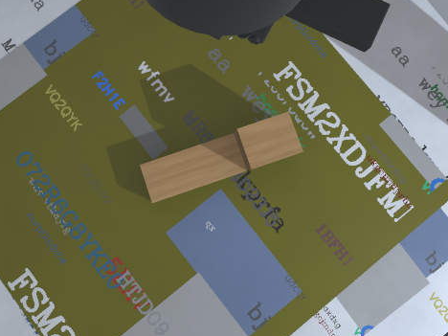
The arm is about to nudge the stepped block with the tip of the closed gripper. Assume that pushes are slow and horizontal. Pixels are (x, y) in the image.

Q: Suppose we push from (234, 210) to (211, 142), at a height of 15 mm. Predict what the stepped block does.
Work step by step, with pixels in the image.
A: In the image, it goes mostly up.
The center of mass is at (234, 153).
The push's line passes left of the center of mass.
Pushing up, left of the center of mass, turns it clockwise.
Answer: It slides, and turns clockwise by about 35° (seen from above).
